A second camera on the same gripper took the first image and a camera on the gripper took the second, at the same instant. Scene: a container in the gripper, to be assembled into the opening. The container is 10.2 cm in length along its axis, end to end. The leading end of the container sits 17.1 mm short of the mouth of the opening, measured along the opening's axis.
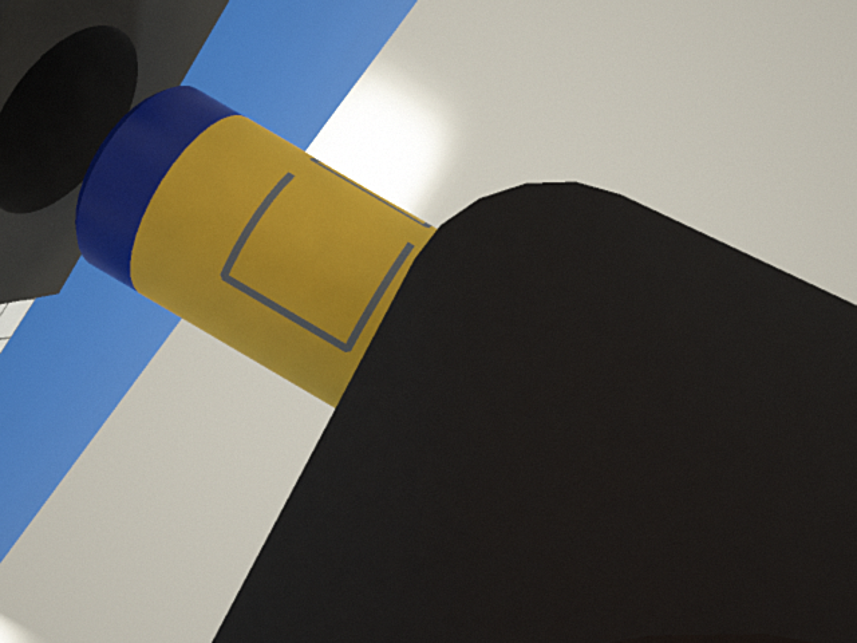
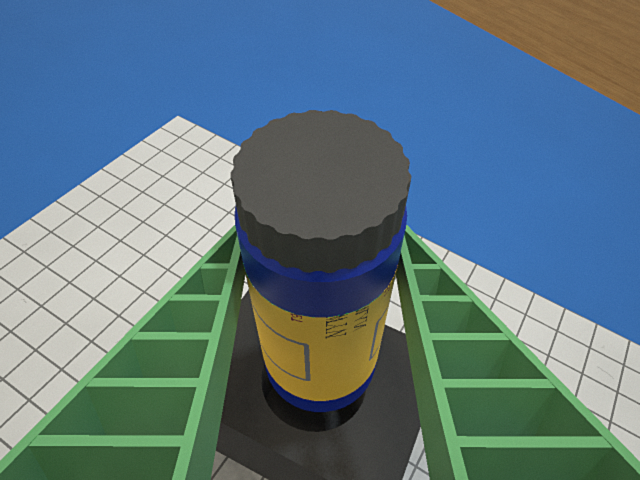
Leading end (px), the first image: (142, 175)
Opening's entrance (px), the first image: (69, 123)
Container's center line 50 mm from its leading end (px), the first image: (352, 298)
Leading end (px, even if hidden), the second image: (320, 359)
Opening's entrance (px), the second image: (314, 378)
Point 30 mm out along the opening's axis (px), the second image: (320, 342)
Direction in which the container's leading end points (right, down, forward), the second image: [0.00, 0.60, 0.80]
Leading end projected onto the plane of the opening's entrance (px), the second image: (316, 378)
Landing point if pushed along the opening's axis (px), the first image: (68, 127)
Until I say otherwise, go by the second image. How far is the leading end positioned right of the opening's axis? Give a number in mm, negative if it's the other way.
1.0
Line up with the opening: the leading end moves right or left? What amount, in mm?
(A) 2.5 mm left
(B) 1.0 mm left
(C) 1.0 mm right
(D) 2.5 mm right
B
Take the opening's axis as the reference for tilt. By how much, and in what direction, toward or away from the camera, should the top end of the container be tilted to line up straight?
4° away from the camera
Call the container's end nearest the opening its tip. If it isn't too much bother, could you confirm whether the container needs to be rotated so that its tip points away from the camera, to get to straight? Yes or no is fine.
No
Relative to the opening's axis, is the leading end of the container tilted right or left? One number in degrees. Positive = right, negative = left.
4
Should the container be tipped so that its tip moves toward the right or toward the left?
Its tip should move toward the left.
